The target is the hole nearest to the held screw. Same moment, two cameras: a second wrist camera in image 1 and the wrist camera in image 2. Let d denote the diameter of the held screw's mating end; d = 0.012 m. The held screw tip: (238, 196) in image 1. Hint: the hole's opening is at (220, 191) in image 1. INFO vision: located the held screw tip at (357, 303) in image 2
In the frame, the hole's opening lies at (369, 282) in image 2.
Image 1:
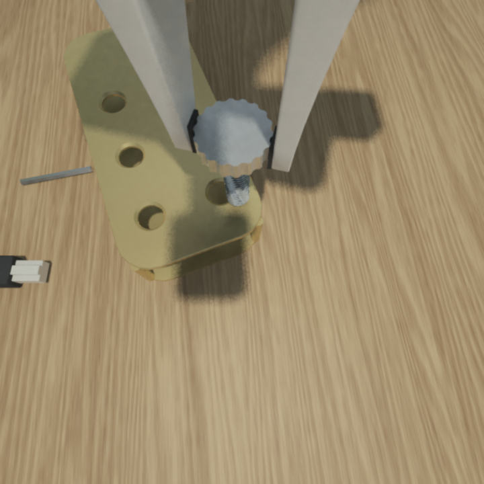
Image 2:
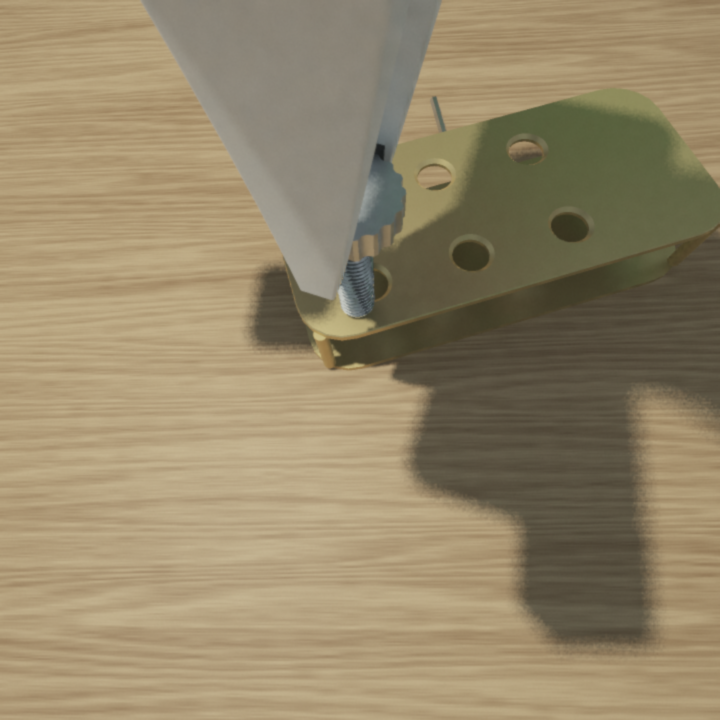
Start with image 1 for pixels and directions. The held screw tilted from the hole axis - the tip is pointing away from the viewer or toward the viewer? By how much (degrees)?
0°

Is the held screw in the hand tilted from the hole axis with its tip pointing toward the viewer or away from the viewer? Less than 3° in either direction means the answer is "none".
none

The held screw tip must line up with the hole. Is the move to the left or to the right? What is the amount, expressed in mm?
9.1 mm left

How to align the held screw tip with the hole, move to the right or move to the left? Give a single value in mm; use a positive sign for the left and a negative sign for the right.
9.1

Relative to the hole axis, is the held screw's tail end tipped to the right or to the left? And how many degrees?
2° left

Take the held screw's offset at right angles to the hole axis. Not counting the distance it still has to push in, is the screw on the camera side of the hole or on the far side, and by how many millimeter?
On the camera side, 3.8 mm.
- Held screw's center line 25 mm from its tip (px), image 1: (236, 170)
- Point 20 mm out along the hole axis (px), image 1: (218, 171)
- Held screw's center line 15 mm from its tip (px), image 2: (355, 278)
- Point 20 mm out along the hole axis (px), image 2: (367, 248)
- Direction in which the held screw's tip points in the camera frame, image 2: [0.05, 0.40, 0.92]
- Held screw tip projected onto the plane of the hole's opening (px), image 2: (357, 305)
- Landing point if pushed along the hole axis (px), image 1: (238, 197)
